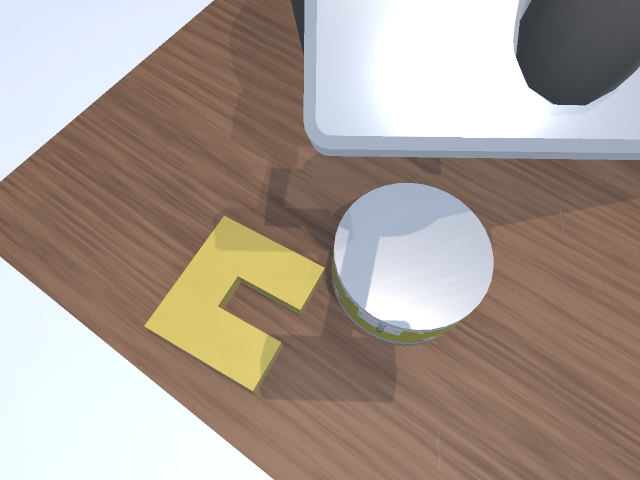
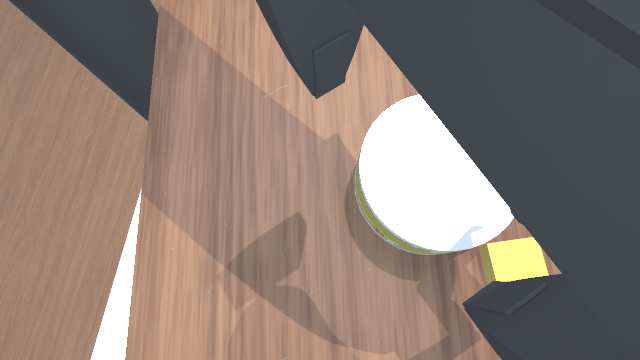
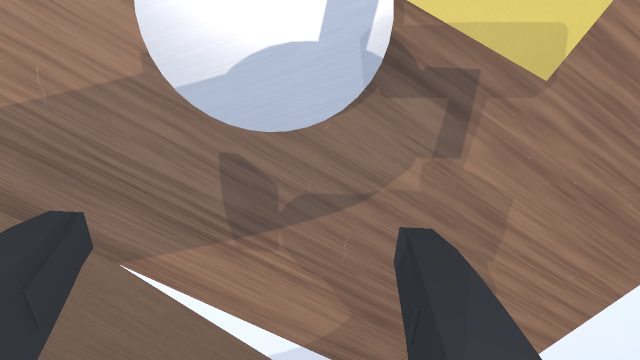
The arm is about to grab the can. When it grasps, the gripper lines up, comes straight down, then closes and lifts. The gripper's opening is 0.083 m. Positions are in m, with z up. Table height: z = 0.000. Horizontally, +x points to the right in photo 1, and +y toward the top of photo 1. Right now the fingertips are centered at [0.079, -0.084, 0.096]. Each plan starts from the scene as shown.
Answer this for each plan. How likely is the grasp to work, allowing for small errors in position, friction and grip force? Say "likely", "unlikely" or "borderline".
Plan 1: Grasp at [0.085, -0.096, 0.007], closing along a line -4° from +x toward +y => borderline
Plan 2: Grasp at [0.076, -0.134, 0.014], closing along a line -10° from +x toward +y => unlikely
